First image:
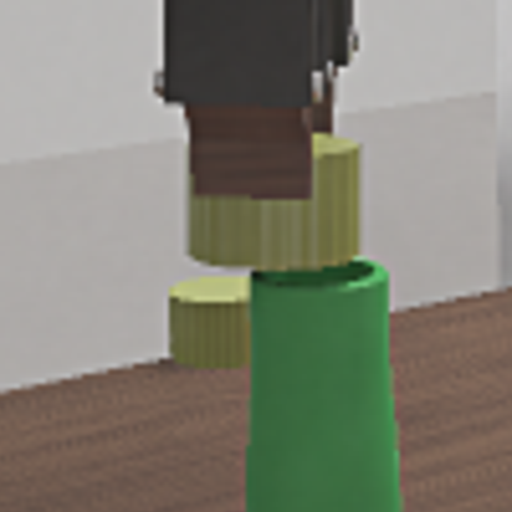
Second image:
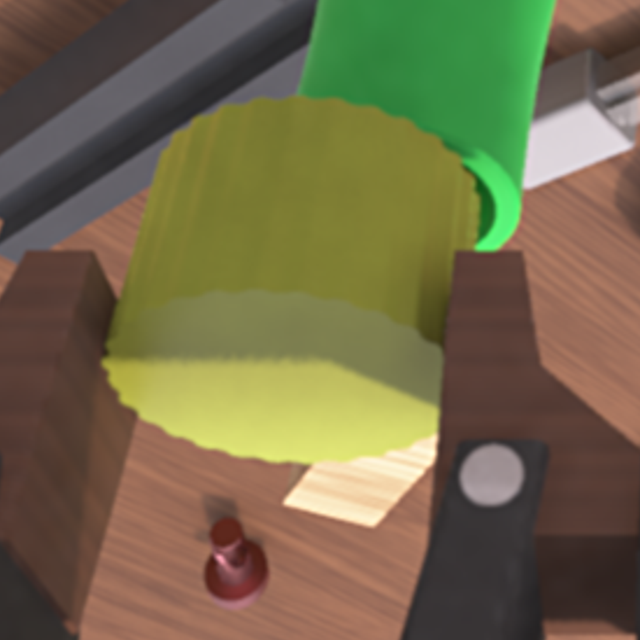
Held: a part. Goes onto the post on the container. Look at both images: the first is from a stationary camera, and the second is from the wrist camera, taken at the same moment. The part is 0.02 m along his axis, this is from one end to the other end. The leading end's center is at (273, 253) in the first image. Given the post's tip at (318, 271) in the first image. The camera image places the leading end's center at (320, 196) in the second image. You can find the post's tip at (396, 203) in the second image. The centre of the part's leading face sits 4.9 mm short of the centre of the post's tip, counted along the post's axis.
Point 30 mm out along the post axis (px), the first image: (314, 111)
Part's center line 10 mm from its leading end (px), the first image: (274, 199)
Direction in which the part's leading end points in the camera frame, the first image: [-0.01, 0.99, 0.15]
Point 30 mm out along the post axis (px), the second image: (340, 478)
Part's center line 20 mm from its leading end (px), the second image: (285, 383)
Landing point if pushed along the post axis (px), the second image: (330, 157)
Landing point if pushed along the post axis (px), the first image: (274, 279)

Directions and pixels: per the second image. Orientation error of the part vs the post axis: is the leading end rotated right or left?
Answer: Left

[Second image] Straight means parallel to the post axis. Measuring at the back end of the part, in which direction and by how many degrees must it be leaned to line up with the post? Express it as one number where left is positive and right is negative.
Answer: +3°

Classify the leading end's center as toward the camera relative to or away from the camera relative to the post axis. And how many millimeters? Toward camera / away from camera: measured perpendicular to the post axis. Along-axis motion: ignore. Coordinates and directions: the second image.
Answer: Toward, 5.6 mm
